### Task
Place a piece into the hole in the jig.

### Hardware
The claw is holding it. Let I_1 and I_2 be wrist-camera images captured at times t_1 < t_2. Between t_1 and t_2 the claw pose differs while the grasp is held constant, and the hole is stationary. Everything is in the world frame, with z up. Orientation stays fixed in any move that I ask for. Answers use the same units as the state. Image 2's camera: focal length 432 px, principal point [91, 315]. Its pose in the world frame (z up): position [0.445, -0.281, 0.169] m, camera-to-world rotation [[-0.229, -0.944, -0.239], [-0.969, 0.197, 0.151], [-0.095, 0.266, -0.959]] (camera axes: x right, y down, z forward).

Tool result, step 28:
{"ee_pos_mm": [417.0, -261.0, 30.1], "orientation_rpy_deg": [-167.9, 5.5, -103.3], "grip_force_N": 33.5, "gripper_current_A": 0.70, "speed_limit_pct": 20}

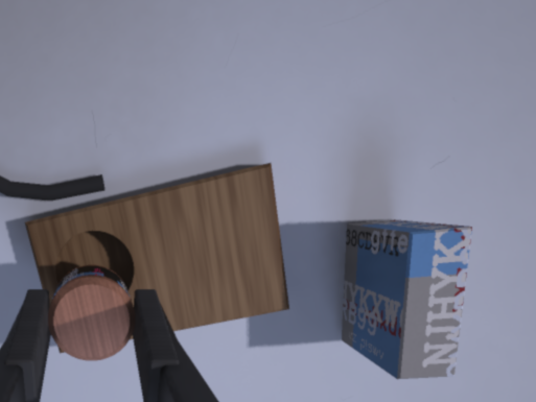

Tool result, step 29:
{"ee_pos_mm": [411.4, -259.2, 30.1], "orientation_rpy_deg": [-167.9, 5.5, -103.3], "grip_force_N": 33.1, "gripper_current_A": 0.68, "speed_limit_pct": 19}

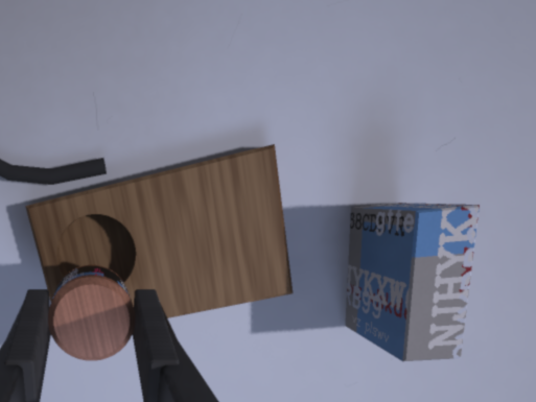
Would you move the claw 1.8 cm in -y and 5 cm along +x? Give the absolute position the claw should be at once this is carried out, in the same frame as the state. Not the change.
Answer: [461.4, -277.2, 30.1]
